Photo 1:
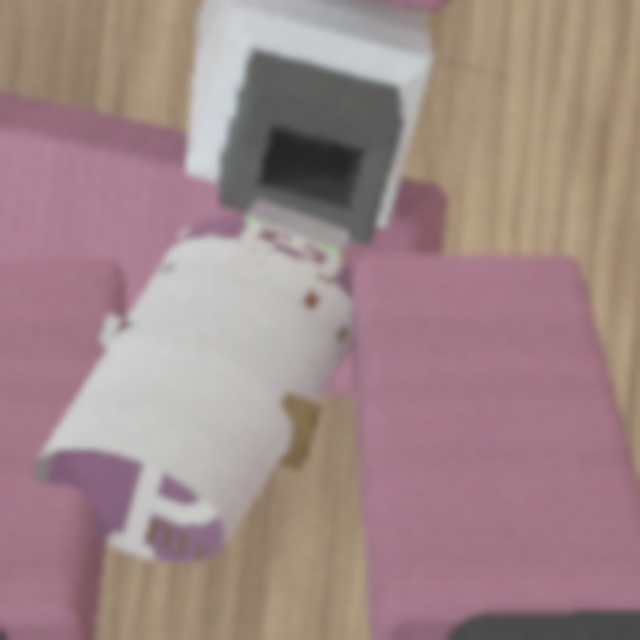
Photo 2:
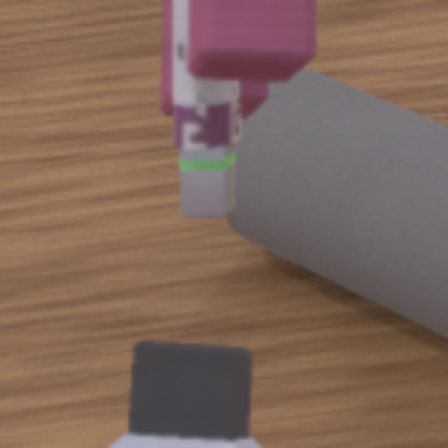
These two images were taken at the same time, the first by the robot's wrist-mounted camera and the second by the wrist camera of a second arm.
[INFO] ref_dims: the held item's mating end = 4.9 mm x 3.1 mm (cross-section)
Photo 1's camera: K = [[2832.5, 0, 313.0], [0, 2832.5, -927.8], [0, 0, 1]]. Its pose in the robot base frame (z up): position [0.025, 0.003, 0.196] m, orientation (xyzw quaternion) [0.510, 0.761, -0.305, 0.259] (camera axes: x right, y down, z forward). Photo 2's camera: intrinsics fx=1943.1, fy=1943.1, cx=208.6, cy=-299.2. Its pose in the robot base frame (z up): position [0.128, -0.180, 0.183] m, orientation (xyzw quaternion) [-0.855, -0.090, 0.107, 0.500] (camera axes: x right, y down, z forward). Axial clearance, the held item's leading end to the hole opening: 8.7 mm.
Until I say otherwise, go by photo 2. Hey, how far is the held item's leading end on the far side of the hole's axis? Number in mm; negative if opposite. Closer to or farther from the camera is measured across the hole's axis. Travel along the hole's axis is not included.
-0.8
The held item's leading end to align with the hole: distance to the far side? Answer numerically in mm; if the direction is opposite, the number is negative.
+0.8
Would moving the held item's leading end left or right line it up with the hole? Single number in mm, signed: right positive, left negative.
-0.5
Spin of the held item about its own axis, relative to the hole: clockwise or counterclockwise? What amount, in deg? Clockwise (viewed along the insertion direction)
0°
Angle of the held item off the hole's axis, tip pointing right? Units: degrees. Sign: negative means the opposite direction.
+4
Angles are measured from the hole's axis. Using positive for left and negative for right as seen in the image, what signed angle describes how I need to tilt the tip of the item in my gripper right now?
4°
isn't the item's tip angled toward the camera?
no
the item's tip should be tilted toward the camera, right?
yes
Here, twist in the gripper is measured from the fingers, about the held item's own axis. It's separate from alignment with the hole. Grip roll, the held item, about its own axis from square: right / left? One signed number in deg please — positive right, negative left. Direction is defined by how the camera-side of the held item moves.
-17
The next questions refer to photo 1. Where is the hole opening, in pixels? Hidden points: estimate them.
(310, 167)
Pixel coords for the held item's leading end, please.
(296, 243)
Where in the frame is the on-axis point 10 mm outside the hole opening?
(313, 246)
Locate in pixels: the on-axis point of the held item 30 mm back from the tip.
(145, 479)
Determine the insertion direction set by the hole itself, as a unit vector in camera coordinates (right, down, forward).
[-0.01, -0.01, 1.00]
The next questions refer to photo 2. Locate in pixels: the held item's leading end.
(209, 212)
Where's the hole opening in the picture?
(195, 344)
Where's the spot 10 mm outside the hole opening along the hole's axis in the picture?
(203, 193)
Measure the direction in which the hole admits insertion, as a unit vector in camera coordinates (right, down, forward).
[-0.06, 0.95, -0.32]
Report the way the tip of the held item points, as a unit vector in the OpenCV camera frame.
[0.02, 0.99, -0.11]
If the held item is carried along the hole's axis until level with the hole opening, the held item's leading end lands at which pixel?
(201, 344)
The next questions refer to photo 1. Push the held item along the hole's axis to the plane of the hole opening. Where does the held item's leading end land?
(295, 174)
